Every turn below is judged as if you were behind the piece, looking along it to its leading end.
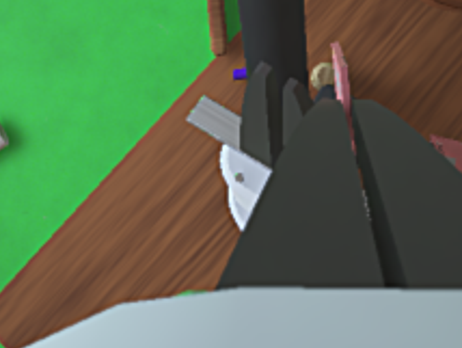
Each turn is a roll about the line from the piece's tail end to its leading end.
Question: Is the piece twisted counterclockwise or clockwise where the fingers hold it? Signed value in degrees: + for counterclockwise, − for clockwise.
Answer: 5.8
